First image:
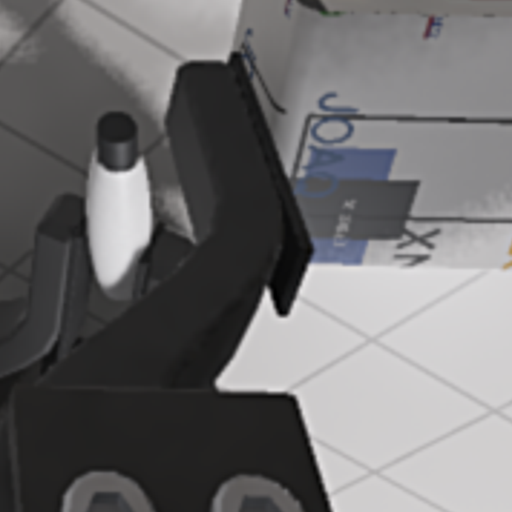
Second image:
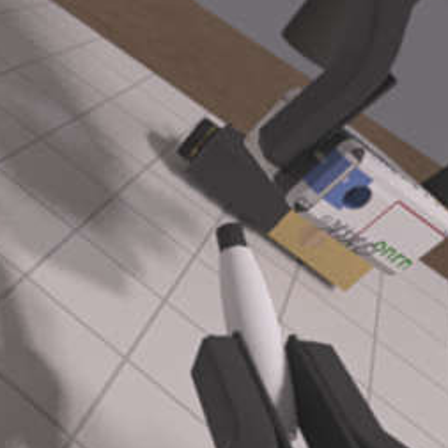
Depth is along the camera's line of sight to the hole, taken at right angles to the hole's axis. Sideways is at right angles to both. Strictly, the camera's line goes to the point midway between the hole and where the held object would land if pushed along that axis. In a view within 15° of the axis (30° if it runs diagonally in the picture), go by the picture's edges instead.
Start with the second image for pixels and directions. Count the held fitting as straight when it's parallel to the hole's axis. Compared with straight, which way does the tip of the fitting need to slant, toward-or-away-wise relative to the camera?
Away from the camera
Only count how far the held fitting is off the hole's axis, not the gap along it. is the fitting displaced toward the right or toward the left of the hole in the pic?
toward the left
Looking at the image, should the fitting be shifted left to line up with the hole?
No
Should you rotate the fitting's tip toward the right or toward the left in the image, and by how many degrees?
Toward the left, 14°
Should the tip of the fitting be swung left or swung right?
It should be swung left.
